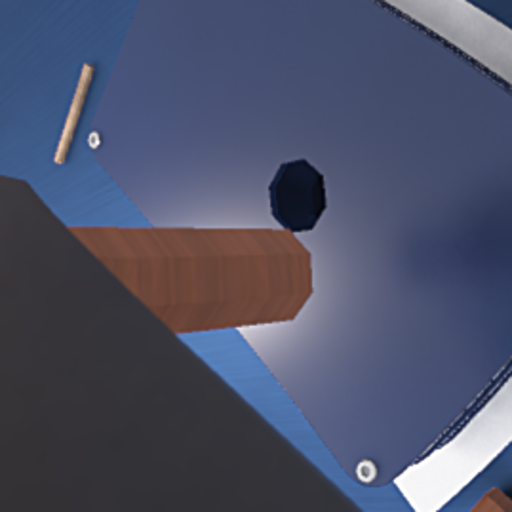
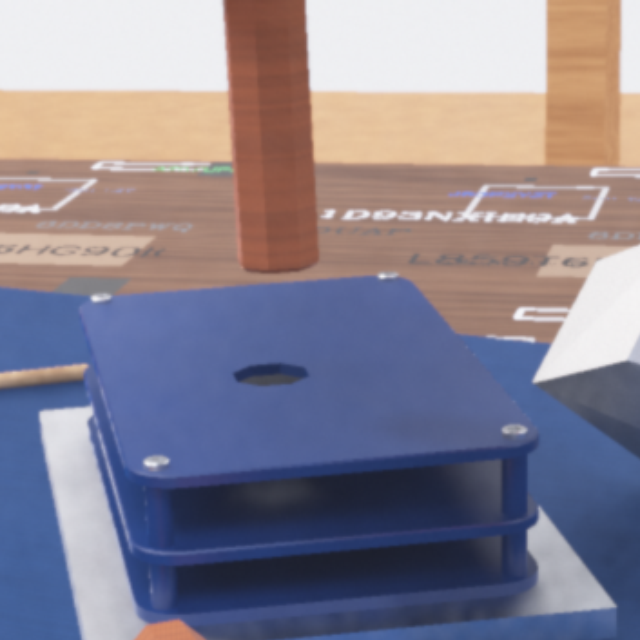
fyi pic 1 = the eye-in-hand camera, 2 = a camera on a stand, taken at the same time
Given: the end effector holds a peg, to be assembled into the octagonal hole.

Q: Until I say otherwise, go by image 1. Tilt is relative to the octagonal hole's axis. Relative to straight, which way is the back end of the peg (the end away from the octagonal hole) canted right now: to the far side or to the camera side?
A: Far side

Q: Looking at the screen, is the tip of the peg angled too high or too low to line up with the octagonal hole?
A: Too low

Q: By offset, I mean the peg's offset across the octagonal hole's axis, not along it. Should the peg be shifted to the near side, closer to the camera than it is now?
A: No

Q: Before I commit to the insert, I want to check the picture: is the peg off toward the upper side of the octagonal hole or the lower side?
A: It's off toward the lower side in the picture.

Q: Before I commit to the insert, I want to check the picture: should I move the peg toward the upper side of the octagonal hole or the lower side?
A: Move it toward the upper side in the picture.
